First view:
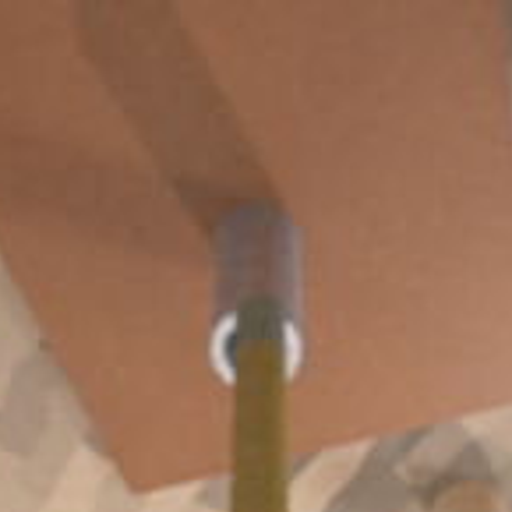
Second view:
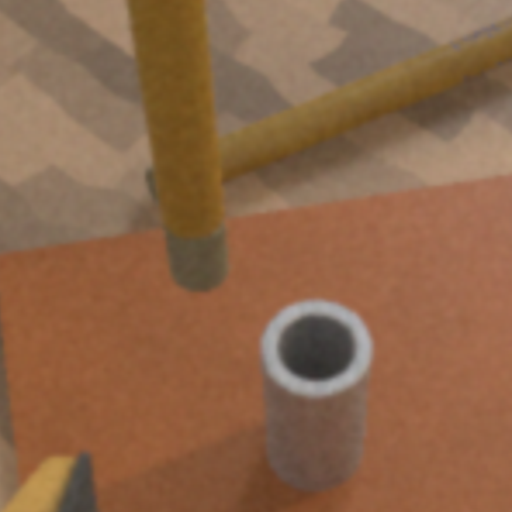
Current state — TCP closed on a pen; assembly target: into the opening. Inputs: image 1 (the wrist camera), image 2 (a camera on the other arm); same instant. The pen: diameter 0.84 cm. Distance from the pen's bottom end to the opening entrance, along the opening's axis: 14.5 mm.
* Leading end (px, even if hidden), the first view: [260, 314]
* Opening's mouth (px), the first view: [254, 353]
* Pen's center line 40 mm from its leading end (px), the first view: [259, 485]
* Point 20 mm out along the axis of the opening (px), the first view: [252, 425]
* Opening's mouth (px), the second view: [316, 346]
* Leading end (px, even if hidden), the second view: [200, 272]
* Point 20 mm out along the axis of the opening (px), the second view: [317, 270]
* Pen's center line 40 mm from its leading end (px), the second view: [173, 63]
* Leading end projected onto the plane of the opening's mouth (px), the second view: [207, 326]
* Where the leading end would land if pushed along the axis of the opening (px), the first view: [262, 262]
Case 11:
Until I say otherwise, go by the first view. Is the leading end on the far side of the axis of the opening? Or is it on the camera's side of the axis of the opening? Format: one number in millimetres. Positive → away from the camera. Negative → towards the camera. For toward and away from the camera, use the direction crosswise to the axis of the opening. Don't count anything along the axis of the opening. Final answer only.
-16.9
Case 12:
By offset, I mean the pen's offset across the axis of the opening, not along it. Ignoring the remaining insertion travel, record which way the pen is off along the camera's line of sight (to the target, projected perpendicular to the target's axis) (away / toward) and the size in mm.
Toward, 16.9 mm
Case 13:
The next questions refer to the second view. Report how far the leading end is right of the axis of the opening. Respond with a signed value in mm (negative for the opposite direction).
-16.2
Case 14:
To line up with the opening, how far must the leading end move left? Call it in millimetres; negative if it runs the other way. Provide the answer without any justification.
-16.2
